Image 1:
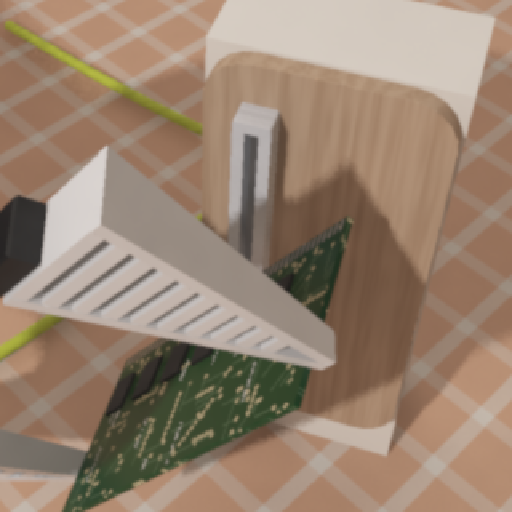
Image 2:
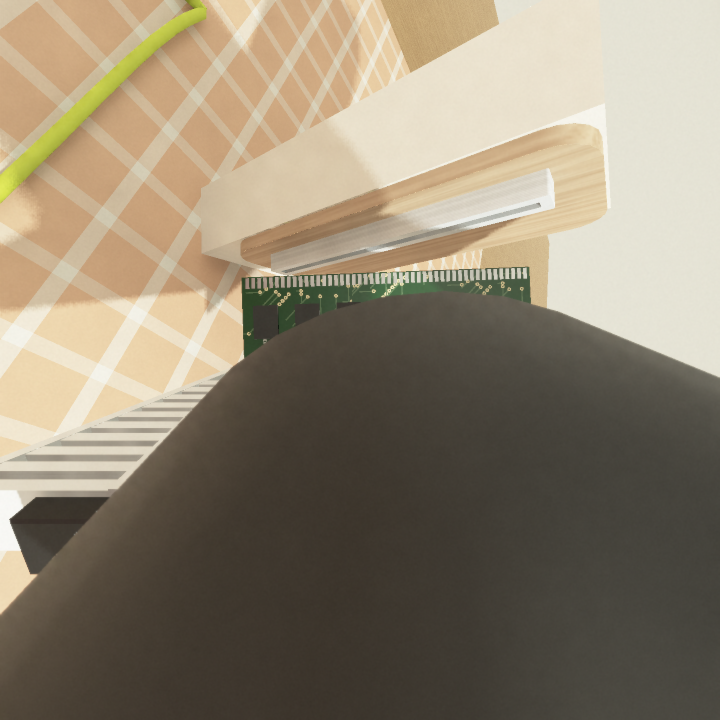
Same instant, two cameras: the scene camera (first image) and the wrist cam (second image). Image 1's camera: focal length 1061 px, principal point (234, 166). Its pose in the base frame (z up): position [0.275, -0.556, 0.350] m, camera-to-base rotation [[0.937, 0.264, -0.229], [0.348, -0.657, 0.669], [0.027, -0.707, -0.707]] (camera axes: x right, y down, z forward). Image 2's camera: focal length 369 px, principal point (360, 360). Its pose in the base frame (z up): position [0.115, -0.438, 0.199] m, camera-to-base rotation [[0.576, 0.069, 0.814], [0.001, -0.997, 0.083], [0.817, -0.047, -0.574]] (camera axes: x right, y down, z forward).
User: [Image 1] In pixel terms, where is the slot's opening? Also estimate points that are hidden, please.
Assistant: (244, 273)

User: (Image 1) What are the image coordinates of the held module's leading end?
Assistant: (226, 297)

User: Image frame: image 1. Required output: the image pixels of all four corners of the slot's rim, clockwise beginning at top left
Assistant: (243, 136), (258, 139), (244, 381), (233, 377)

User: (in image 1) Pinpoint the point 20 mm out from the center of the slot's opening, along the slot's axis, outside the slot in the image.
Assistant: (219, 332)

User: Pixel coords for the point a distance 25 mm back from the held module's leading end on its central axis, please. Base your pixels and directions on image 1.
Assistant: (197, 377)

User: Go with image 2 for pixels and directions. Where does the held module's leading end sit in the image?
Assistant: (385, 272)

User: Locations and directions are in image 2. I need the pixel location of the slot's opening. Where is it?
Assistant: (383, 246)

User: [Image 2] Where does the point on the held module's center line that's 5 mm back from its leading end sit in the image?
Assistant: (385, 287)

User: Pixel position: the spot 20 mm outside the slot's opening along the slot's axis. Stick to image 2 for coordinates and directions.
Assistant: (384, 303)

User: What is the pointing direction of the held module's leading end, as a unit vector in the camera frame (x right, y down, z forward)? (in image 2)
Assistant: [-0.04, -1.00, 0.02]

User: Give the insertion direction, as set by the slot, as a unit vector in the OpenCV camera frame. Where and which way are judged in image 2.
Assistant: [-0.02, -1.00, 0.05]

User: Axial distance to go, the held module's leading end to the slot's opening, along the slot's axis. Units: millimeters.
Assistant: 9.9 mm

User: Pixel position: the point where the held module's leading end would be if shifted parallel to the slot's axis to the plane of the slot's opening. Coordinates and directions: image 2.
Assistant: (384, 243)

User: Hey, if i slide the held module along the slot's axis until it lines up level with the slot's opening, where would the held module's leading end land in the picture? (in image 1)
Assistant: (238, 268)

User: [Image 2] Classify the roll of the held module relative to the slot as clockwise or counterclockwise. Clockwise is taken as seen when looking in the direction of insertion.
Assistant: Clockwise

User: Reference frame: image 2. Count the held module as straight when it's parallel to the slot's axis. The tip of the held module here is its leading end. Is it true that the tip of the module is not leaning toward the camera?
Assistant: No

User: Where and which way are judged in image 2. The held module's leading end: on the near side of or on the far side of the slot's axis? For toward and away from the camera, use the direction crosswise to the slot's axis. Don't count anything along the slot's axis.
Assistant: Near side

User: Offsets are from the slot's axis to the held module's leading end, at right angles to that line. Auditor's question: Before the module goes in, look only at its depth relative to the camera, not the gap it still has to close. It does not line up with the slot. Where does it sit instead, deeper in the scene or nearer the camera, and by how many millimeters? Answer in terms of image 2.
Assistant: Nearer the camera, 2.1 mm

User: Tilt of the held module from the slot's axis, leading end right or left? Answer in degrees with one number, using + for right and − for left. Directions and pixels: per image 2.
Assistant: -0.7

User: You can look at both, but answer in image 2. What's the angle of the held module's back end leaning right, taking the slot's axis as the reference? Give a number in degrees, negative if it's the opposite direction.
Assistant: 0.7

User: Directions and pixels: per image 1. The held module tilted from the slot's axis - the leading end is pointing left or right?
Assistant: Left

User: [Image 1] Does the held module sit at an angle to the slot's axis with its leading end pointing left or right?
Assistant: Left
